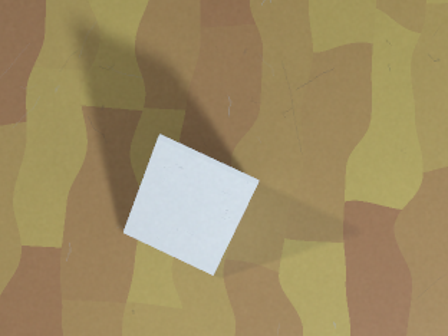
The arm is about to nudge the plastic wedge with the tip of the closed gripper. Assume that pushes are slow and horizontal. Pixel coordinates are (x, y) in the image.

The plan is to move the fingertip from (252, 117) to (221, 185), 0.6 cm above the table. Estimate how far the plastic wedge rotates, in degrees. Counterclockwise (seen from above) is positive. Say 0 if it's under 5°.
-29

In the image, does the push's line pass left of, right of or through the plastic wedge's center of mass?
Right of it

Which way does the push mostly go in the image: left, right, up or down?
down
